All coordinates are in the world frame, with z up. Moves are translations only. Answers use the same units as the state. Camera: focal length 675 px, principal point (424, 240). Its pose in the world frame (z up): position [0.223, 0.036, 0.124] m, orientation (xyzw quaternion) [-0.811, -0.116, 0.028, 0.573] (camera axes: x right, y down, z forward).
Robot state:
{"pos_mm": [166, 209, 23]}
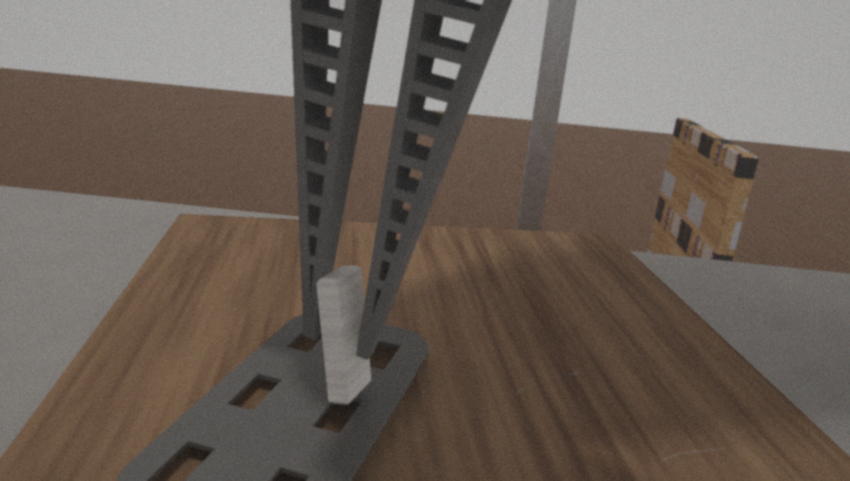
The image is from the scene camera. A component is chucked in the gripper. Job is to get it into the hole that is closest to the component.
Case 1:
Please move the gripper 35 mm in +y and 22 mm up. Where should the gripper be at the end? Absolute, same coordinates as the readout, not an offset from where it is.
[166, 244, 45]
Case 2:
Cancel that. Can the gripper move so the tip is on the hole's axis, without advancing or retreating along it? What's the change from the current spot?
[-1, -7, 0]
